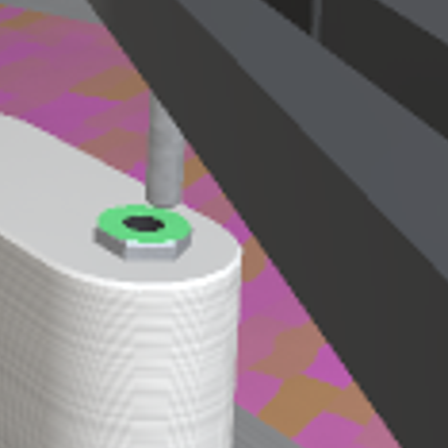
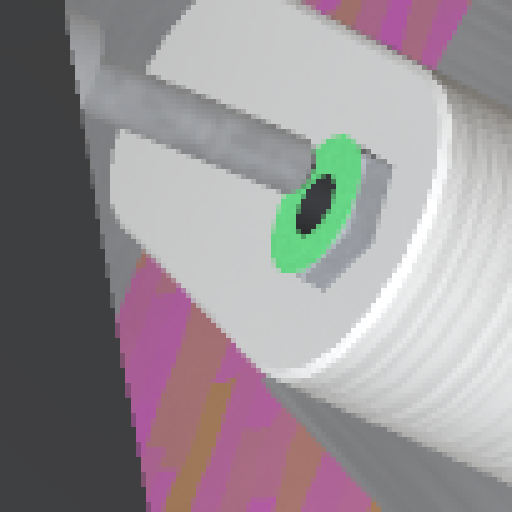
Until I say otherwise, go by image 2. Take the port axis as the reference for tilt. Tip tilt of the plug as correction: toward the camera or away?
As correction, the tip should be tilted 4° toward the camera.
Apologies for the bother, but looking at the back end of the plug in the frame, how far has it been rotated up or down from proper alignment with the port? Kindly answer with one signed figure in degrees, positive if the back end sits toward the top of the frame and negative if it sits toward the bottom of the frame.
-3°
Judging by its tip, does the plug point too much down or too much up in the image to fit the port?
up
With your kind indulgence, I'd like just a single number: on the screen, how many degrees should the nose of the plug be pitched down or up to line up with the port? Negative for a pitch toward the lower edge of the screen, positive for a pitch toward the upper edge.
-3°
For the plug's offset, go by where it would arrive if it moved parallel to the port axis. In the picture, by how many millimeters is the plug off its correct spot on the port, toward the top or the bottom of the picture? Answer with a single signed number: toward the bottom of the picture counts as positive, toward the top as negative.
-1.8 mm
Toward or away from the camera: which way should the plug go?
Away from the camera
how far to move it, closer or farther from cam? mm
farther, 1.1 mm
